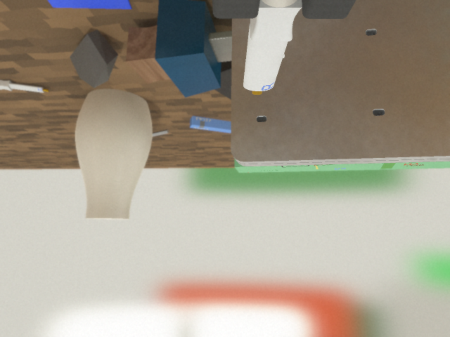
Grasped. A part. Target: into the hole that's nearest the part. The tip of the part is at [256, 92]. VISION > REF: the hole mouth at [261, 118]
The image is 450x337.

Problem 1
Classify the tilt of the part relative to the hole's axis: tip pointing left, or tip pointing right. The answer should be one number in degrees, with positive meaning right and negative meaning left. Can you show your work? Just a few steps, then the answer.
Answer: Tip at [256, 92]
30 mm back along its center line: [267, 40]
If it were straight, that would be at [246, 41]
The difference has a component of 21.1 px right
At about 3.92 px/mm, that's 21.1 / 3.92 = 5.4 mm
Its rear end leans asin(5.4 / 30) = 10° that way, so its tip points left
=> -10

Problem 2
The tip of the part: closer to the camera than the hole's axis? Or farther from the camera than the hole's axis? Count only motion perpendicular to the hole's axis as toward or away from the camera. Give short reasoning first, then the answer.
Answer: Tip at [256, 92], hole at [261, 118]
Gap along the axis ≈ 19.0 mm
Pushed straight in, it lands at [261, 112]
Its miss has a component of 6.8 px farther from the camera
Scale that way ≈ 2.23 px/mm
Offset = 6.8 / 2.23 = 3.0 mm
=> farther

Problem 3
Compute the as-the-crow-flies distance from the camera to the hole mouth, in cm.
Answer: 12.6 cm

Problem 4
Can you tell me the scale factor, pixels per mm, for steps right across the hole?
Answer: 2.4

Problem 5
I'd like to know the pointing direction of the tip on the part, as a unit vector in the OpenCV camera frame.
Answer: [0.01, 0.19, 0.98]
